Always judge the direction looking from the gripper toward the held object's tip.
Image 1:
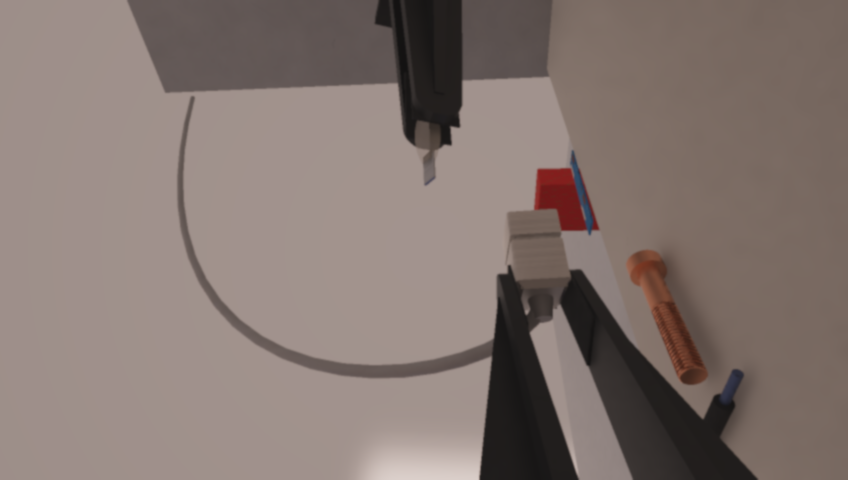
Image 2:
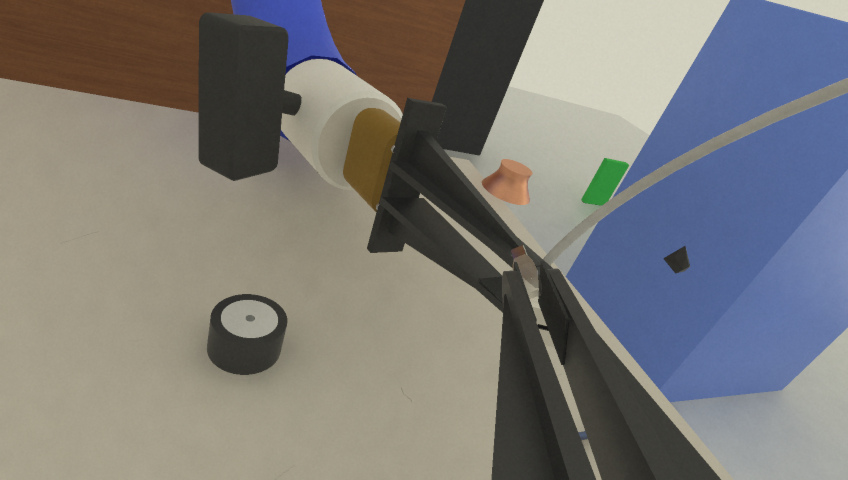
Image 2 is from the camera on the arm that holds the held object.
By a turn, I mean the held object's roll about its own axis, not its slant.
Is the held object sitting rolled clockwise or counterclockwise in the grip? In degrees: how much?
counterclockwise, 22°
